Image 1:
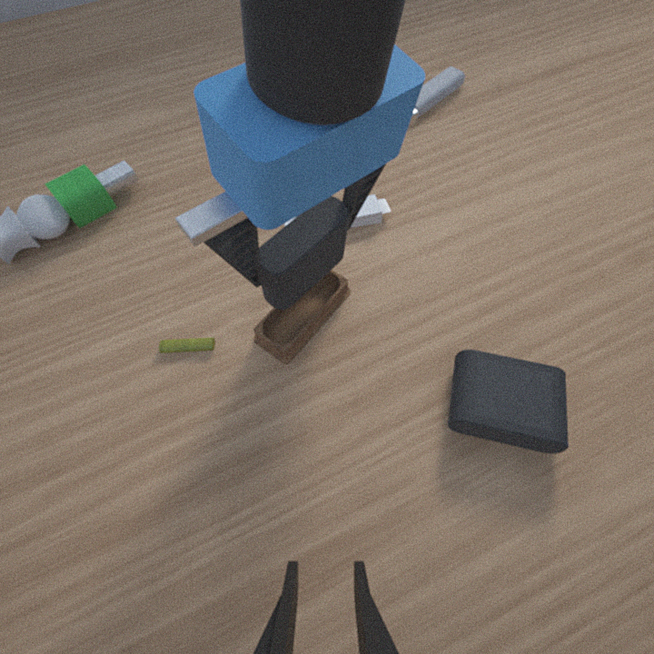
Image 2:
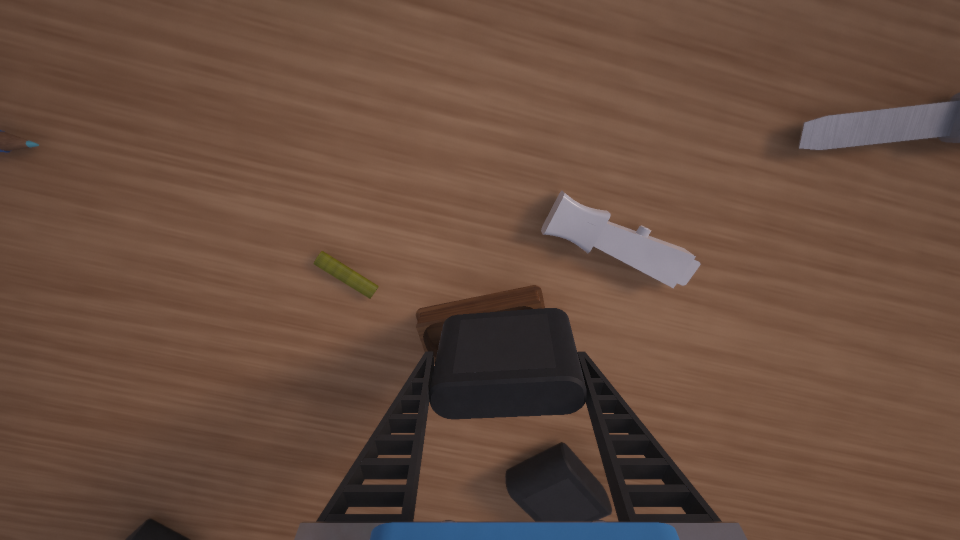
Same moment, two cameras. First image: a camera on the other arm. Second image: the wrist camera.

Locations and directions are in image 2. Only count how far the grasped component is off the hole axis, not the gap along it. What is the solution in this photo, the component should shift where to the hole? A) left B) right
A
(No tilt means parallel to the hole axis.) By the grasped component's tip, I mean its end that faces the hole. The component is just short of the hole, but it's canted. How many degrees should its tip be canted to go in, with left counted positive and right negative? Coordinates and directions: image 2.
+2°
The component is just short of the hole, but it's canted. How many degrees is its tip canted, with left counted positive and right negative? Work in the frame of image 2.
-2°
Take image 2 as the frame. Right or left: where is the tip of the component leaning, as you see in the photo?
right
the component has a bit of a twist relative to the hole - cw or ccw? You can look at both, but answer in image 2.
cw
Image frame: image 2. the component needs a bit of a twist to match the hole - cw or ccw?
ccw
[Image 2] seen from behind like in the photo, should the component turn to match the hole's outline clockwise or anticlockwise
anticlockwise
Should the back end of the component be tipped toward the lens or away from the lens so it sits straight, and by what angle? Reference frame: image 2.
Toward the lens, 7°
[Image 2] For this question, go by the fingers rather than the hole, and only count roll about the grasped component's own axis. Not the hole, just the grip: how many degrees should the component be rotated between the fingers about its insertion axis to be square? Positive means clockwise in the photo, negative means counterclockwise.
7°
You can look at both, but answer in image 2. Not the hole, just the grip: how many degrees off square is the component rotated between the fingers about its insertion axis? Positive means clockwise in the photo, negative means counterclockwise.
-7°
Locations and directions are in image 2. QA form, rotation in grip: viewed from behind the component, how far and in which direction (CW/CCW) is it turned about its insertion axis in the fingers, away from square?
7° CCW
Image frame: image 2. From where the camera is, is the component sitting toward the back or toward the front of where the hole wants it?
front
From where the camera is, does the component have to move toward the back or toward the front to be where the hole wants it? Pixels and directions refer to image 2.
back
